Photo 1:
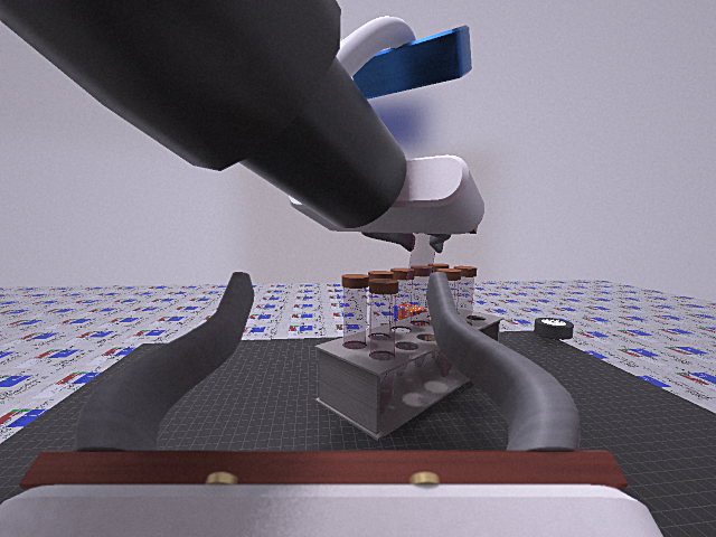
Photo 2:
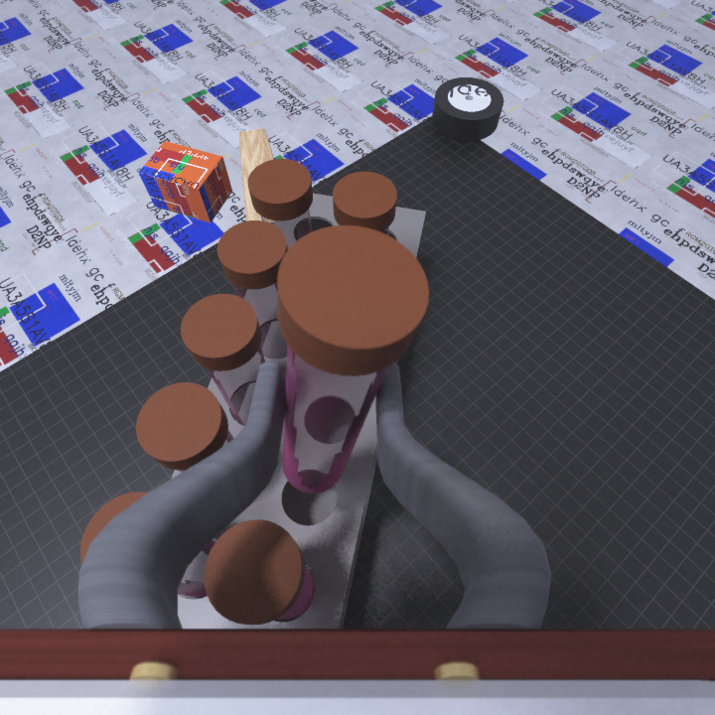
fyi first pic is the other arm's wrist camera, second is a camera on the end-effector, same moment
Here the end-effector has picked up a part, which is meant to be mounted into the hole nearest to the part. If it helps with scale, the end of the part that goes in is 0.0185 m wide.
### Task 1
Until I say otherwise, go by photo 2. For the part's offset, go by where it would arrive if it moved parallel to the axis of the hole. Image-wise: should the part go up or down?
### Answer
Down
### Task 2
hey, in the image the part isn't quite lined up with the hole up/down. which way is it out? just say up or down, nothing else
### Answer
up
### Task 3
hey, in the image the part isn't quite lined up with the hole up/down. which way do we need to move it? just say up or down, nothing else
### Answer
down
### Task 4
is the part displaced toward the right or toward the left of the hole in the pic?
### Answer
toward the right
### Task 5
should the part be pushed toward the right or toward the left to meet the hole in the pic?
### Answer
toward the left
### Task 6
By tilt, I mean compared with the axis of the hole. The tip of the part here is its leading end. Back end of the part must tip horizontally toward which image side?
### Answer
Left
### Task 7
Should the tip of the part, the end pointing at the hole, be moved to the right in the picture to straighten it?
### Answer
Yes
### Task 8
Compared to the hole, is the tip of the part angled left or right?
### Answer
Left.
